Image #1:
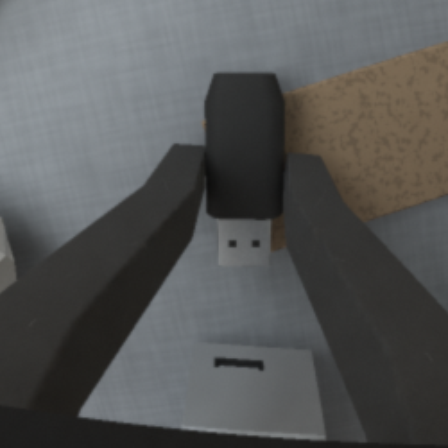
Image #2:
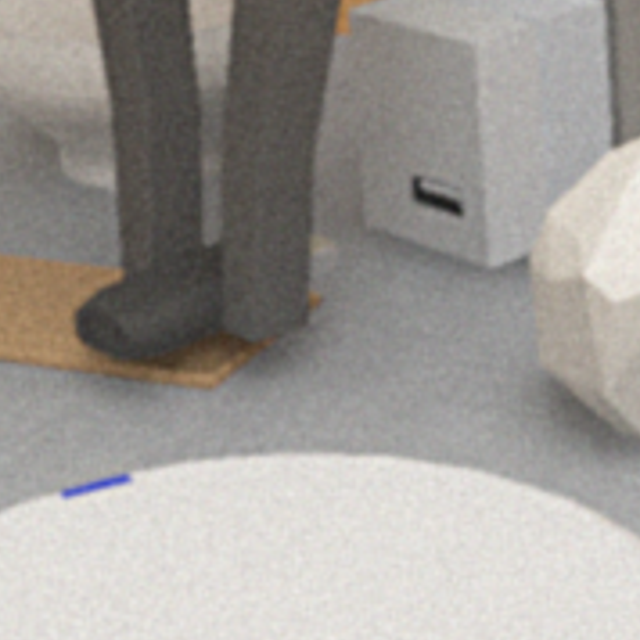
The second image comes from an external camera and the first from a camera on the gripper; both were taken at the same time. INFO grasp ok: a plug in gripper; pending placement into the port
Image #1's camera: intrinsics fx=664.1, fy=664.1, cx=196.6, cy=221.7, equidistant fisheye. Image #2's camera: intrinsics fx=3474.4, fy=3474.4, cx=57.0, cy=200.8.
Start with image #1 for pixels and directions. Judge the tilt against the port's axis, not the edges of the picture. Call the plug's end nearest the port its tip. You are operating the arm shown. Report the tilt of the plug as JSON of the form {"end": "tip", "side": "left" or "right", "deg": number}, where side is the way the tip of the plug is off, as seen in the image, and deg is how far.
{"end": "tip", "side": "right", "deg": 4}
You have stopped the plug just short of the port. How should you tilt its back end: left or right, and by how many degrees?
Right, 4°
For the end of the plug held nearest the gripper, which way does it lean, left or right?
left
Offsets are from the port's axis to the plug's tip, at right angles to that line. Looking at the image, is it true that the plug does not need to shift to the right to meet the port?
No
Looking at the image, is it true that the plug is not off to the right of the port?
Yes
